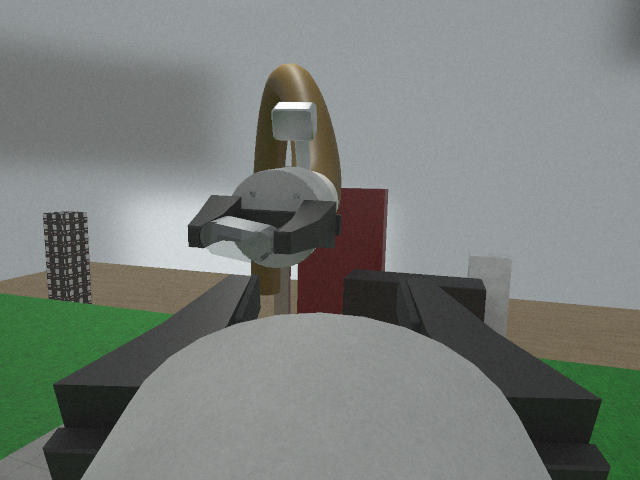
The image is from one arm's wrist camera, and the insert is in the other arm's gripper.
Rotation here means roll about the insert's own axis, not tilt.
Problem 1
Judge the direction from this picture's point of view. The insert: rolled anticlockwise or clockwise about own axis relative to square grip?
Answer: Clockwise
